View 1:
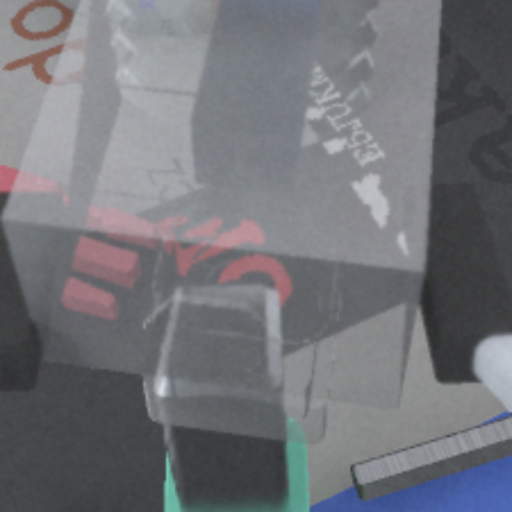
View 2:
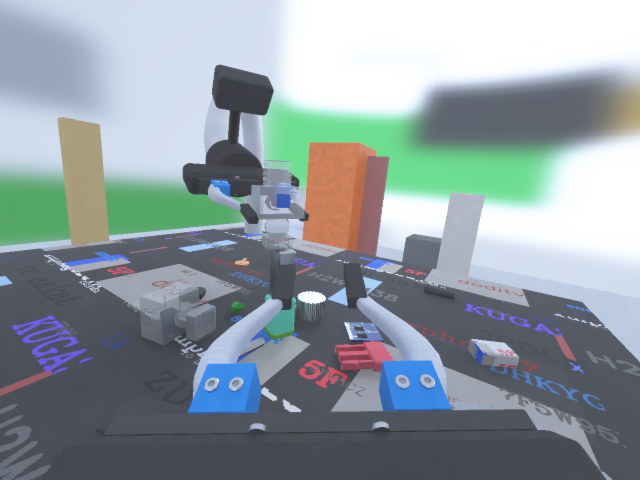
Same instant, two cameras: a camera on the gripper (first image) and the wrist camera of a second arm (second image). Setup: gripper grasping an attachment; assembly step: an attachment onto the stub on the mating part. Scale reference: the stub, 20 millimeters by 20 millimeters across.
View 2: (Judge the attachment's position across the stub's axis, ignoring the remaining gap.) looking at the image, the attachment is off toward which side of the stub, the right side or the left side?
the left side

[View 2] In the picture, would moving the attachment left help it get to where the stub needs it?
No

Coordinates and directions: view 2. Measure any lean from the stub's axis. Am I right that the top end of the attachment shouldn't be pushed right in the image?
No

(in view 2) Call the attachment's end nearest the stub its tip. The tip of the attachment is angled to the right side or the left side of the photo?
It is angled to the right side.

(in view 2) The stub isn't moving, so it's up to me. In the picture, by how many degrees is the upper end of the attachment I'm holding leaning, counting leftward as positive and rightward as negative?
3°

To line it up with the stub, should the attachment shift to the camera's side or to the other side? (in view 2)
the camera's side

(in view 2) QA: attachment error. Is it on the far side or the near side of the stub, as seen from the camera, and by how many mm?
Far side, 3 mm

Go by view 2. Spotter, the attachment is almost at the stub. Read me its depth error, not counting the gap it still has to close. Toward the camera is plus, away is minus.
-3 mm
